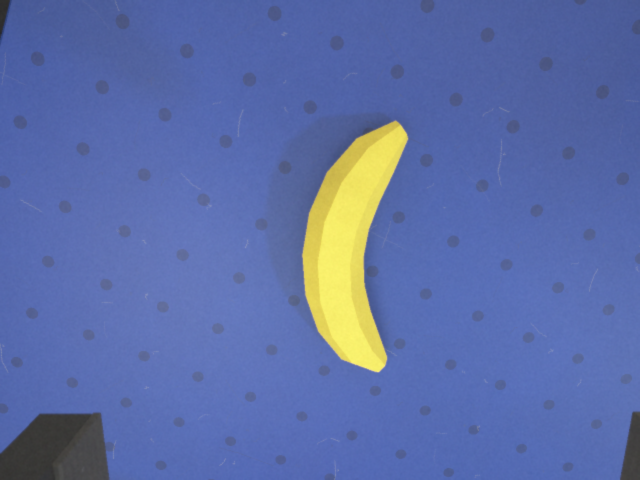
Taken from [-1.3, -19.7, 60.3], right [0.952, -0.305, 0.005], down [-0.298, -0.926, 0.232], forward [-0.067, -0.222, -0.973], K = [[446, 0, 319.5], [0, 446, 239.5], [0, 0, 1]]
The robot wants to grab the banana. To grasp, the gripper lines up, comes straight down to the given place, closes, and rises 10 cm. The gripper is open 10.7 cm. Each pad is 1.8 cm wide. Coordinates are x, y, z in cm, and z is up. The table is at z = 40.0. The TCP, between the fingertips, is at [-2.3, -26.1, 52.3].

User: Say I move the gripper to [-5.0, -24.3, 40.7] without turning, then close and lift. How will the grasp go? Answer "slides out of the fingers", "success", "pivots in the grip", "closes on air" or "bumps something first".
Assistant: success

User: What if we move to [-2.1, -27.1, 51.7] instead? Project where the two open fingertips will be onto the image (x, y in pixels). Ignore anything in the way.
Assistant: [147, 468] and [622, 467]

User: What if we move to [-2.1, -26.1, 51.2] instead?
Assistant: [136, 414] and [599, 414]

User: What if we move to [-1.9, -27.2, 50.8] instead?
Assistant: [168, 442] and [604, 441]

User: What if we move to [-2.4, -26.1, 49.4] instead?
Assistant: [152, 377] and [548, 377]

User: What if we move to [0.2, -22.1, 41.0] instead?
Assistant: [243, 177] and [492, 177]
